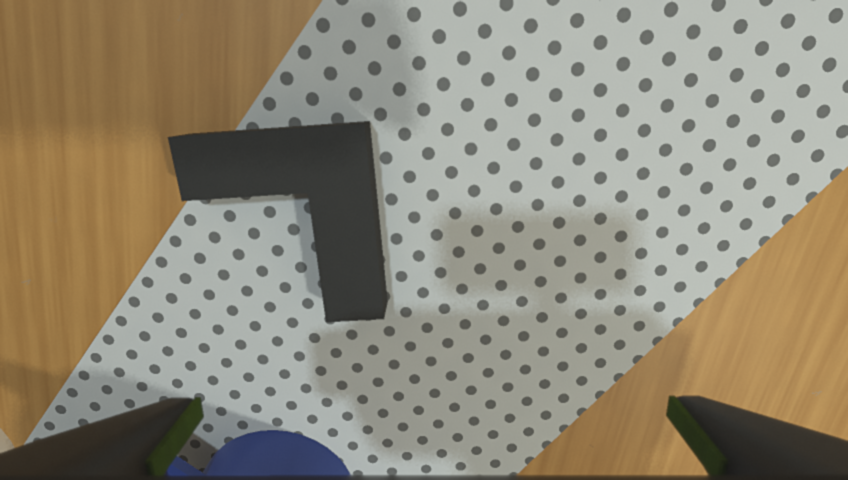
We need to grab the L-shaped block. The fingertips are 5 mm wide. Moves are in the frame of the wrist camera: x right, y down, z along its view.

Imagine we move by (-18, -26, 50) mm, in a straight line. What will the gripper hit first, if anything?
Nothing

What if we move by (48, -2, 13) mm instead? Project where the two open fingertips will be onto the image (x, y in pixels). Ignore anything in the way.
(420, 377) and (833, 375)

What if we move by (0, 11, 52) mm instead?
(276, 384) and (585, 382)

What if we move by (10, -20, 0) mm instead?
(246, 316) and (710, 313)

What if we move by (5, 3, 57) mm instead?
(296, 357) and (595, 355)

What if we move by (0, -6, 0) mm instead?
(203, 379) and (666, 378)

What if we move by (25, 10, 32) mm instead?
(342, 403) and (698, 401)

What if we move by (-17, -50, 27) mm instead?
(186, 191) and (554, 187)
